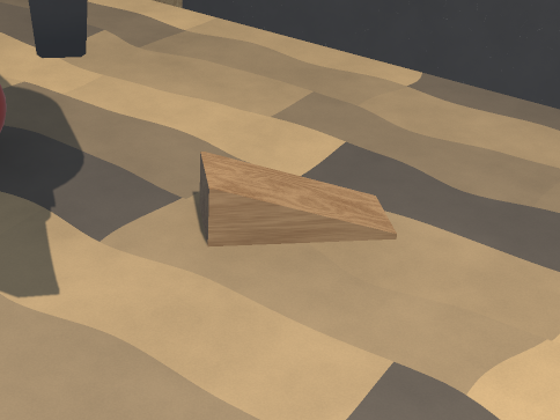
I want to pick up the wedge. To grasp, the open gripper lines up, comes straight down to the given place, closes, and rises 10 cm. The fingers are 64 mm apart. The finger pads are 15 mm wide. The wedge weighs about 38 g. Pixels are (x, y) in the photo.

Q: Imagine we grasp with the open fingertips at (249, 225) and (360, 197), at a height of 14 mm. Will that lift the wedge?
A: No
